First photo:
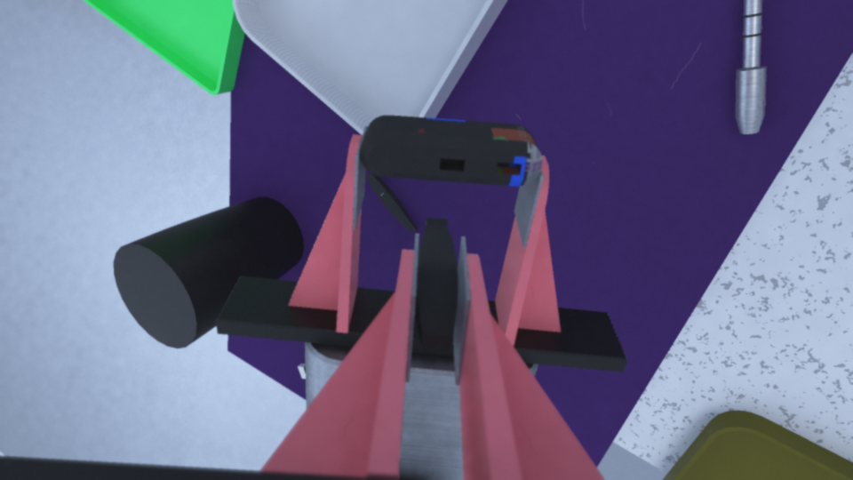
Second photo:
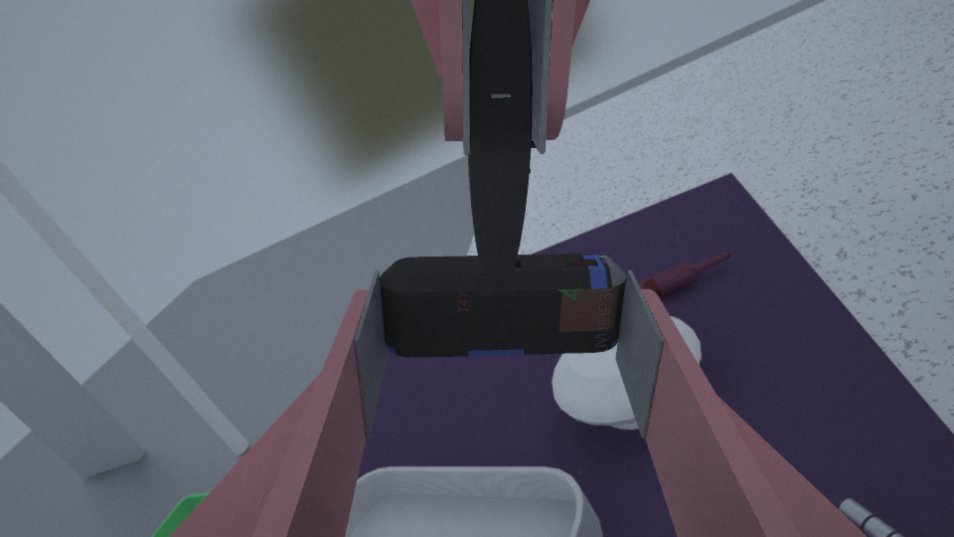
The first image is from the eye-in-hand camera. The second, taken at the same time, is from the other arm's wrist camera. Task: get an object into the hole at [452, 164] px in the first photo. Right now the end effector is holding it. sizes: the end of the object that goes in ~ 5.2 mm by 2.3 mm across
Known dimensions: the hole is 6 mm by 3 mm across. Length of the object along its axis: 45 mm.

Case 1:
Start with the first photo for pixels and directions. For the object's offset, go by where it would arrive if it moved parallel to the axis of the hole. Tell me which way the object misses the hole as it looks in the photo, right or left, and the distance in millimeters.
Left, 4.3 millimeters

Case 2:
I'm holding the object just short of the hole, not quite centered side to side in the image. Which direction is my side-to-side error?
Leftward.

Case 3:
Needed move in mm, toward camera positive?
14.3 mm
